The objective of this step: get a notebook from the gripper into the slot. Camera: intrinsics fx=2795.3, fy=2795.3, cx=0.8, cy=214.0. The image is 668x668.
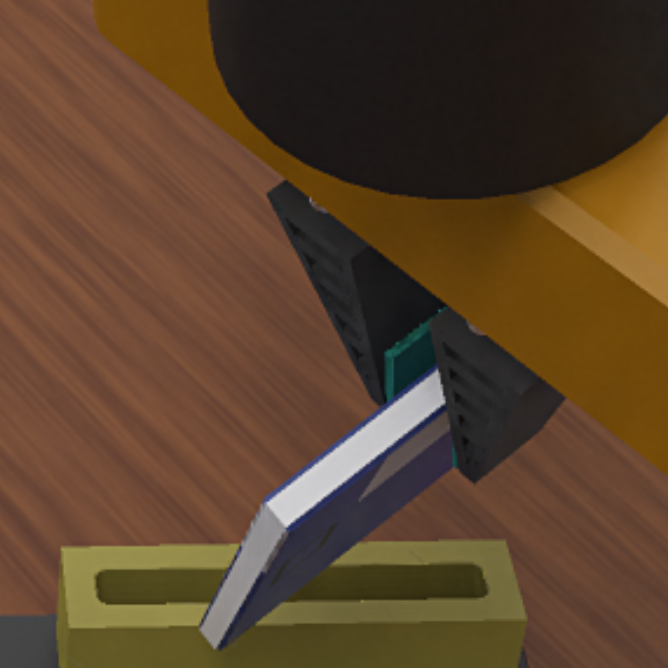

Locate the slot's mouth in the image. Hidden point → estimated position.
(291, 583)

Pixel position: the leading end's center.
(355, 522)

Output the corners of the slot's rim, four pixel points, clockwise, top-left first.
(94, 568), (480, 562), (489, 597), (98, 604)

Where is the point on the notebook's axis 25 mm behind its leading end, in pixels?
(375, 494)

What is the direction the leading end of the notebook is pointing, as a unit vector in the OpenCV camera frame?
[-0.03, 0.32, 0.95]

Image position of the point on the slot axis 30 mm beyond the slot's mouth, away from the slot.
(305, 474)

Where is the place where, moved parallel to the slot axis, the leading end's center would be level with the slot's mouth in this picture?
(346, 585)

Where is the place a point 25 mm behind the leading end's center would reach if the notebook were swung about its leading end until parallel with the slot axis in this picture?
(369, 429)

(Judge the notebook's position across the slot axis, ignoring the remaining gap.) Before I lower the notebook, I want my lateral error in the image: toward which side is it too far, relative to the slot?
The right.

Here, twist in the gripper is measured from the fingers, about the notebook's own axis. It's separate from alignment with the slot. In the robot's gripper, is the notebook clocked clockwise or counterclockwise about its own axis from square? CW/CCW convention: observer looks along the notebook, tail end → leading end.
Clockwise

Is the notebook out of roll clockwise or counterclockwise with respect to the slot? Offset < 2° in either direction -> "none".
Counterclockwise

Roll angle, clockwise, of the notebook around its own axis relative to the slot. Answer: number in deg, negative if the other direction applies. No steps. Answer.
-36

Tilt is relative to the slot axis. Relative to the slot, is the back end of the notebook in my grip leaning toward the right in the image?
Yes

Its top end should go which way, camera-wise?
Away from the camera.

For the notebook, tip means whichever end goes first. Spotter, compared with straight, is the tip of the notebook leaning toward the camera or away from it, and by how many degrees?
Away from the camera, 33°

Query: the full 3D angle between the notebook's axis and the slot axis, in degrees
33
